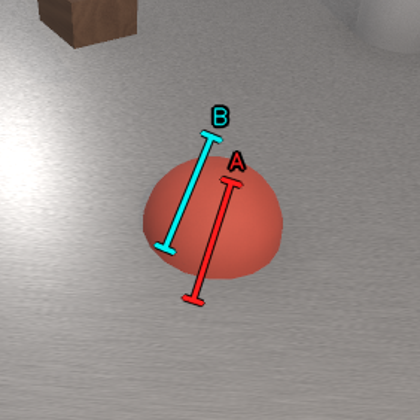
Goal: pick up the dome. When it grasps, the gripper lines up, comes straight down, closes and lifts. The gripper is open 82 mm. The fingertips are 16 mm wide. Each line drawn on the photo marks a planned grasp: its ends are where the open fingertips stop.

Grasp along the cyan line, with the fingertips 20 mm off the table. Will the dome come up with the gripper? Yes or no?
No
